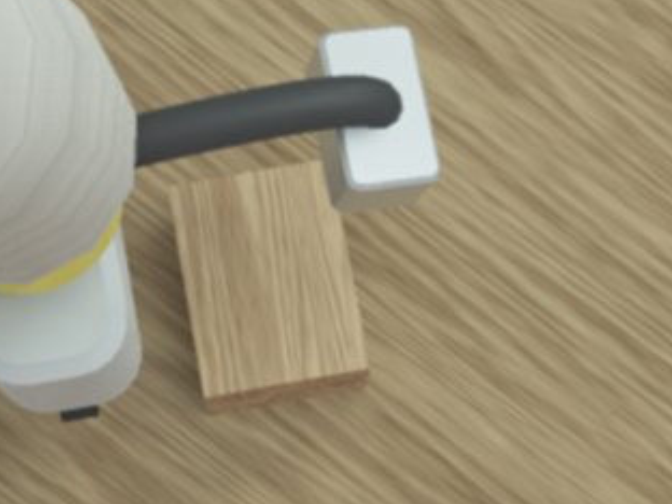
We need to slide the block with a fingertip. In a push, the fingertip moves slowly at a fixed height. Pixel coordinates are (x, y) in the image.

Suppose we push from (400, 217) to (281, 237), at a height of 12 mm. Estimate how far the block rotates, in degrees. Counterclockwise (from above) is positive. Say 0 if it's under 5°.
20

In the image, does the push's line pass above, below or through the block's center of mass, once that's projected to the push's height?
Above it
